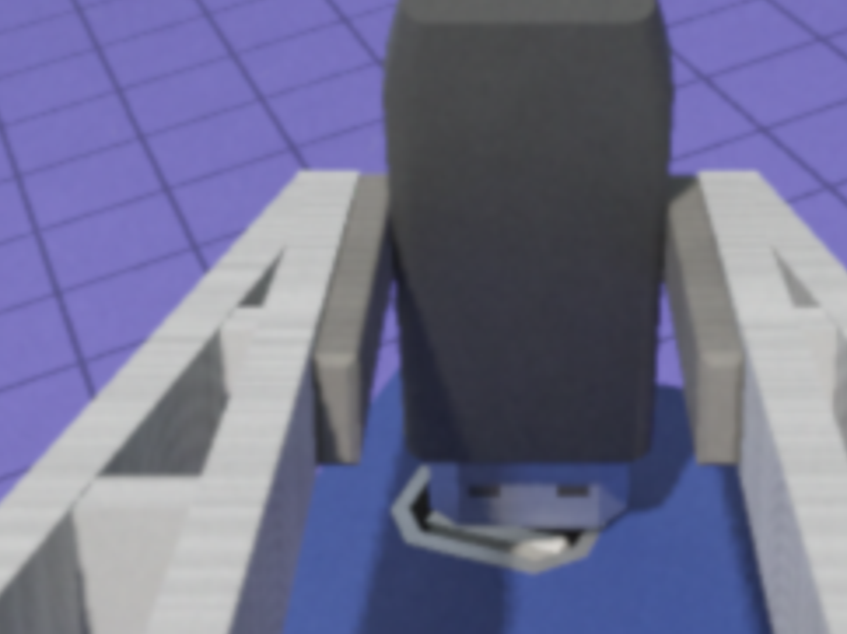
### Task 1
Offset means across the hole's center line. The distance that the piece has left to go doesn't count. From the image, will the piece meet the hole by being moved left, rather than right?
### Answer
Yes
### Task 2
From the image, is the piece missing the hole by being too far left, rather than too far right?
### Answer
No
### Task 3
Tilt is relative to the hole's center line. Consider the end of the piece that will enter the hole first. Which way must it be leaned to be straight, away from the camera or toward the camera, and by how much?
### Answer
Toward the camera, 9°
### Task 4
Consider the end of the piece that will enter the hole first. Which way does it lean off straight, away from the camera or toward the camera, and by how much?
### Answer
Away from the camera, 9°
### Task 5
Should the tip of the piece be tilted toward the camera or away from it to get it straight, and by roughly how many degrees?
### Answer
Toward the camera, 9°
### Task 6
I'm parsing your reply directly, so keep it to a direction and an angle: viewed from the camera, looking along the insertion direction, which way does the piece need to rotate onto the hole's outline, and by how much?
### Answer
clockwise 27°
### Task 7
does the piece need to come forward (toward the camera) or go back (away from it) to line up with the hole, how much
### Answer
back, 2 mm
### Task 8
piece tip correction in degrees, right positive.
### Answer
11
